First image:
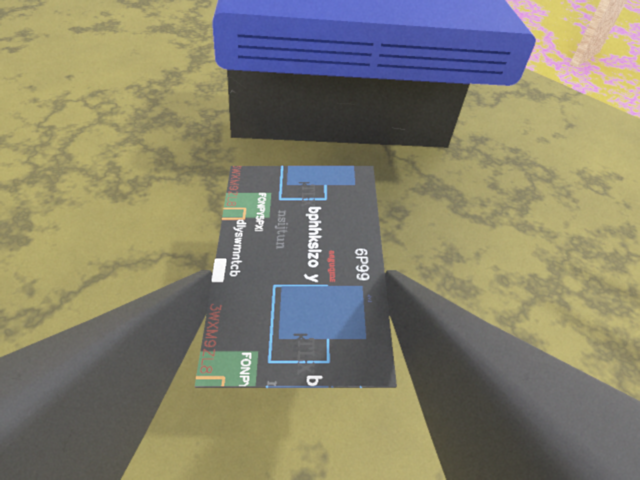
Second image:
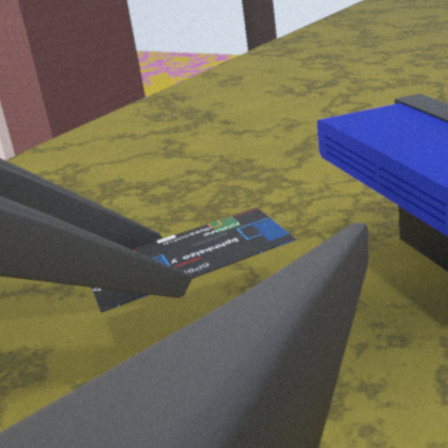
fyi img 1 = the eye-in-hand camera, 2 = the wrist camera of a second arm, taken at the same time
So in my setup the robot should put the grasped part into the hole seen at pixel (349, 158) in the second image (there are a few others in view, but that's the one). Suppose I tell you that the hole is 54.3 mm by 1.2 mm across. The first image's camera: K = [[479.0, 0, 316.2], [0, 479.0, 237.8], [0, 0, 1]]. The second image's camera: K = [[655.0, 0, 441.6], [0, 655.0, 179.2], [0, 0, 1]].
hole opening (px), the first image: (305, 50)
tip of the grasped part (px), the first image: (302, 166)
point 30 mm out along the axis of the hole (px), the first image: (307, 88)
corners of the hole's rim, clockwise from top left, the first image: (240, 45), (369, 53), (368, 56), (240, 48)
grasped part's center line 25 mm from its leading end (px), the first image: (300, 216)
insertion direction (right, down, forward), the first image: [-0.04, -0.73, 0.69]
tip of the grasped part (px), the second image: (275, 222)
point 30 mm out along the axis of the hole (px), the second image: (296, 171)
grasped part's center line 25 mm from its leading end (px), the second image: (227, 239)
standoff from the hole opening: 44 mm
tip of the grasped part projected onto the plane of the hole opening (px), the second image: (351, 200)
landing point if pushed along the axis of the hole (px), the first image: (300, 104)

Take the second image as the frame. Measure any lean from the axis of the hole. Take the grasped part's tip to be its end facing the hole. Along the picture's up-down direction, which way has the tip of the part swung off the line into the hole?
Upward

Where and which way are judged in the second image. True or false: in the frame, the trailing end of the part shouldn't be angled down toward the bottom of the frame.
True

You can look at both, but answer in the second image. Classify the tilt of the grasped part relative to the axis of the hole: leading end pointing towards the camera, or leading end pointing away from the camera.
towards

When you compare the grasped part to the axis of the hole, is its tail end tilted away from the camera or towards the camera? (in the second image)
away

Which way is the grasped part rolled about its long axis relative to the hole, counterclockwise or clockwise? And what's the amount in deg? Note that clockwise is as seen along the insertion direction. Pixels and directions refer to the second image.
5 degrees counterclockwise

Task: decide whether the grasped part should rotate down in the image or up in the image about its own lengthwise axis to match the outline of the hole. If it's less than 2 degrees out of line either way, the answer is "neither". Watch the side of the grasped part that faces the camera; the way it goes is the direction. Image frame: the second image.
down

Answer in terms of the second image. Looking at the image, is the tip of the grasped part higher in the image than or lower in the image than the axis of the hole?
lower

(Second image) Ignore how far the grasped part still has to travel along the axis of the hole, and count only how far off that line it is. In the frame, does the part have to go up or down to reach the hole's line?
It has to go up in the frame.

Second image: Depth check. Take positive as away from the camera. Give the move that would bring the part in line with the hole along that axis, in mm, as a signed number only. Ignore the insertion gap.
-11

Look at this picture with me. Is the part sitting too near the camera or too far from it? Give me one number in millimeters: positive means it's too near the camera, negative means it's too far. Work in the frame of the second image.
-11 mm
